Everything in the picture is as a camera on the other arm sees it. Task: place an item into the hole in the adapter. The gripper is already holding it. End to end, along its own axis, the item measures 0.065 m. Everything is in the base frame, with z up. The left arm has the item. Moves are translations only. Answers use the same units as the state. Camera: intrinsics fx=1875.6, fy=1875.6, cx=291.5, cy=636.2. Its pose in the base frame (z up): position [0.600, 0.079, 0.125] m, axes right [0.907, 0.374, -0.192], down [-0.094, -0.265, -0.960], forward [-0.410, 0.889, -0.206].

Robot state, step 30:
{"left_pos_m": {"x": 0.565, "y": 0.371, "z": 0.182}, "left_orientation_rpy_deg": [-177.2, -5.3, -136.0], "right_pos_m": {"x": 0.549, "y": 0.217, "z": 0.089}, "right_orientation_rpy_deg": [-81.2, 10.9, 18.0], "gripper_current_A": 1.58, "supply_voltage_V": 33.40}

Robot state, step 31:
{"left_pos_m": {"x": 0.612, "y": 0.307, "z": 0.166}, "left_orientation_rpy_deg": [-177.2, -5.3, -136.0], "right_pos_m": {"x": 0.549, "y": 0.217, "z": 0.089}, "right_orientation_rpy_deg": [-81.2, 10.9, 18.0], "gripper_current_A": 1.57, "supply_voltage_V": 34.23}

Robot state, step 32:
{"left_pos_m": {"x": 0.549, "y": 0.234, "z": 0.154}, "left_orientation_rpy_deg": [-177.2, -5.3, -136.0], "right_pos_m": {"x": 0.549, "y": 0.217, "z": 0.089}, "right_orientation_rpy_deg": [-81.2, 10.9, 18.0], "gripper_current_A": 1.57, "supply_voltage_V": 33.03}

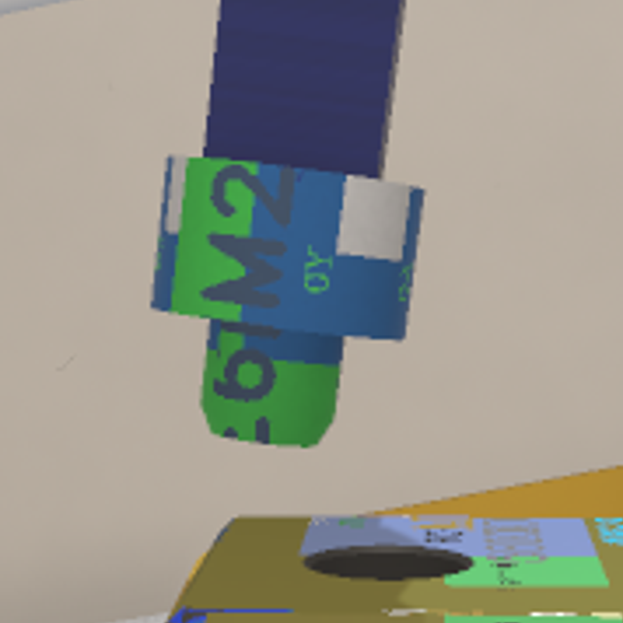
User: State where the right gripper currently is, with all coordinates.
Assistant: {"x": 0.549, "y": 0.217, "z": 0.089}

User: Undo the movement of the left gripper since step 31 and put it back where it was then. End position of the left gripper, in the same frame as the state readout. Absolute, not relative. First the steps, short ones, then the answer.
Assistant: Now at {"x": 0.549, "y": 0.234, "z": 0.154}
Move by {"x": 0.063, "y": 0.073, "z": 0.012}
x: 0.549 + 0.063 = 0.612
y: 0.234 + 0.073 = 0.307
z: 0.154 + 0.012 = 0.166
Final answer: {"x": 0.612, "y": 0.307, "z": 0.166}
